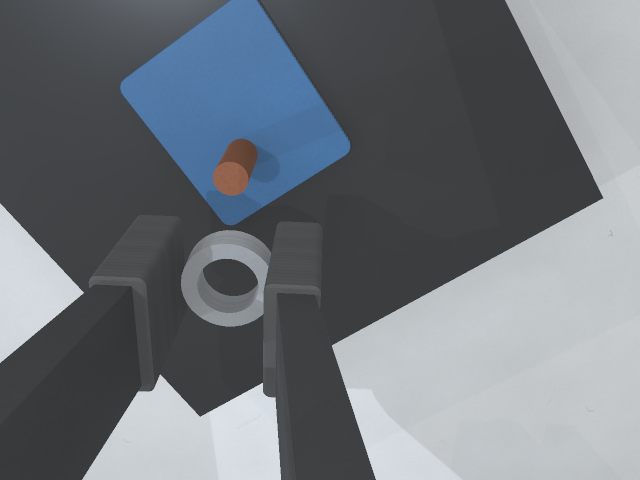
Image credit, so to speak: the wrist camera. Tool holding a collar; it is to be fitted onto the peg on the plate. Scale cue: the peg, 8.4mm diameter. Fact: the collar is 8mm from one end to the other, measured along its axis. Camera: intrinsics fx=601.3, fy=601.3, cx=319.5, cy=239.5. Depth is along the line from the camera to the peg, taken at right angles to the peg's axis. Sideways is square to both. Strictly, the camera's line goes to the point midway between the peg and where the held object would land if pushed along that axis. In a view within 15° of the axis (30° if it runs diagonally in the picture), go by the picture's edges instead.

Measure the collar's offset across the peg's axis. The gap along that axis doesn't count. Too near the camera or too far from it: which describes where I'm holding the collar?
Too far from it.
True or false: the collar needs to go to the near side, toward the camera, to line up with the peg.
True
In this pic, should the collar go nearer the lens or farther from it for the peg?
Nearer
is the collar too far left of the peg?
no
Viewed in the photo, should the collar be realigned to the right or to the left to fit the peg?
Left
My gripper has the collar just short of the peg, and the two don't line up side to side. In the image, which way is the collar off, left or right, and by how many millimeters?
Right, 7.8 mm
